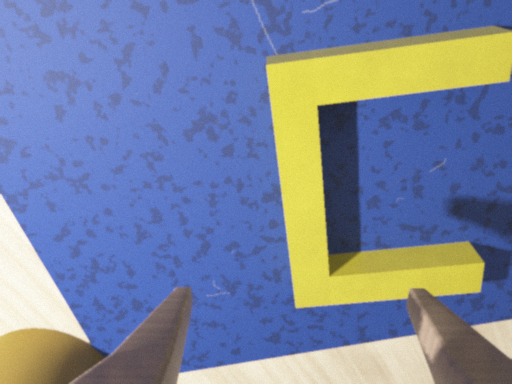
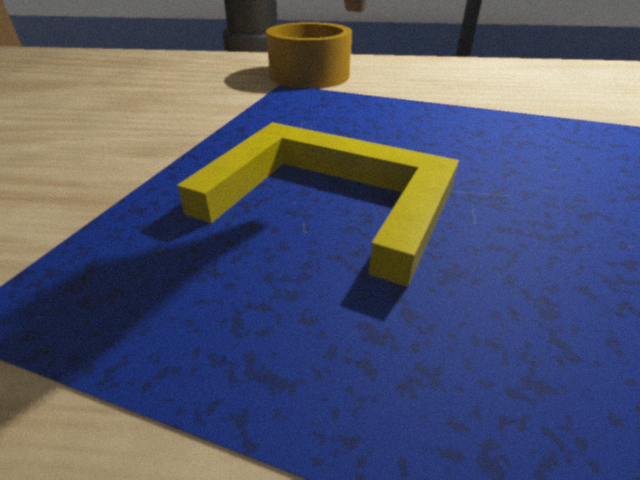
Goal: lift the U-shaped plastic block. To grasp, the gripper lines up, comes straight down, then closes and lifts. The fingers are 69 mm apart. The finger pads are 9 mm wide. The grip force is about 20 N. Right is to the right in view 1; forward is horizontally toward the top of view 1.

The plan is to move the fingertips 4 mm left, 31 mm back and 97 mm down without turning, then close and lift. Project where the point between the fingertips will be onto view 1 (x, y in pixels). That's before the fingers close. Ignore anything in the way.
[278, 220]

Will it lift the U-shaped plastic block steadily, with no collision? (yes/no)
yes

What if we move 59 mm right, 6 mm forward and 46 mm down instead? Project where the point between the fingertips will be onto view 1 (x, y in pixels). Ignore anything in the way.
[438, 209]

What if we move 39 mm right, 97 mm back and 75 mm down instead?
[350, 338]

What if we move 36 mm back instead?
[294, 373]
